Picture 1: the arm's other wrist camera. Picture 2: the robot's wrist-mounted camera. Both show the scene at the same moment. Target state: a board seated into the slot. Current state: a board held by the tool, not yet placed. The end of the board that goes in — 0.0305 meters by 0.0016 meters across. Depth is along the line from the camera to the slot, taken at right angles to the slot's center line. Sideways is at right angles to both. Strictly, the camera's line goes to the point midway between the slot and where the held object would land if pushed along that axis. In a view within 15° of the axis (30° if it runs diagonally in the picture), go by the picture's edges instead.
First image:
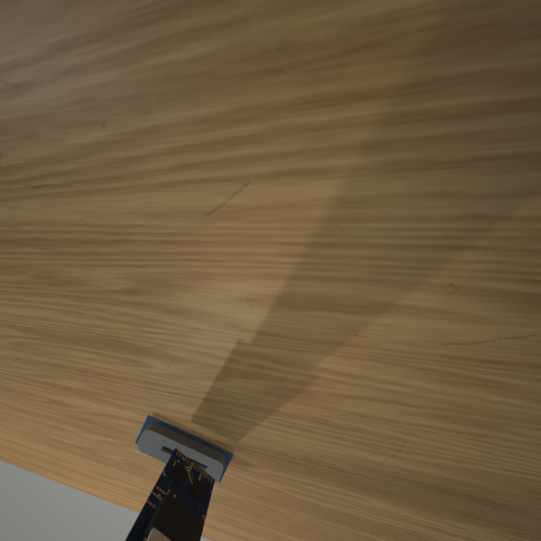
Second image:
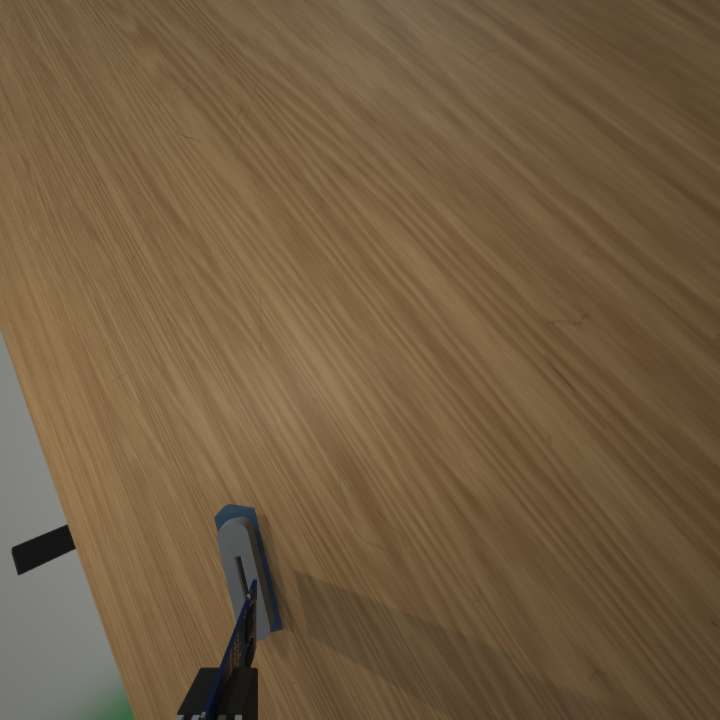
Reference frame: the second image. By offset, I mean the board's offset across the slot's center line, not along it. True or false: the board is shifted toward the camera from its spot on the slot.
False

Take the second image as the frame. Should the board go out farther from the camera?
No

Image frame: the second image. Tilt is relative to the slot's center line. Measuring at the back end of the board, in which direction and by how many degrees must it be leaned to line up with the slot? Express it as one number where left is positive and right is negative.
+4°

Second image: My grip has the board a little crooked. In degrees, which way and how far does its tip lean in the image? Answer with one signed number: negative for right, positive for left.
4°

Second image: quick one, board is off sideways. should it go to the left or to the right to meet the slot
to the left

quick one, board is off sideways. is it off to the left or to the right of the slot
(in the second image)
to the right

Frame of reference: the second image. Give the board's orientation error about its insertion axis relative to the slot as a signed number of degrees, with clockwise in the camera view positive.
13°

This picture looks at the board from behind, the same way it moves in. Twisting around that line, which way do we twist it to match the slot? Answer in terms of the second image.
Counterclockwise.

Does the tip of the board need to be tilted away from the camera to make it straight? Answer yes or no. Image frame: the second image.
no
